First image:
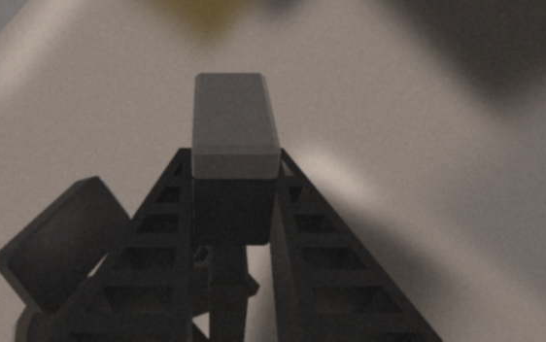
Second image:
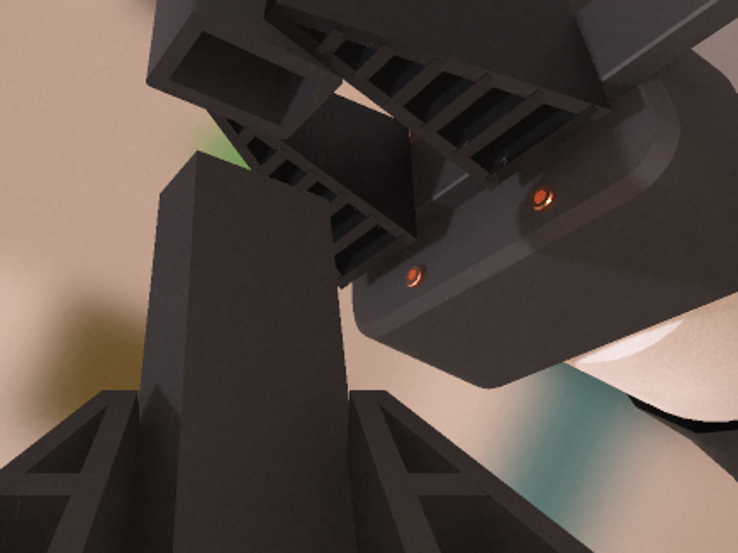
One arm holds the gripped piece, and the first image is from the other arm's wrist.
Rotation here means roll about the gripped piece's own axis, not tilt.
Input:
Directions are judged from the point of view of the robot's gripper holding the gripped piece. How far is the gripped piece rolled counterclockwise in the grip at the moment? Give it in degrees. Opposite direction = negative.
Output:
-31.2
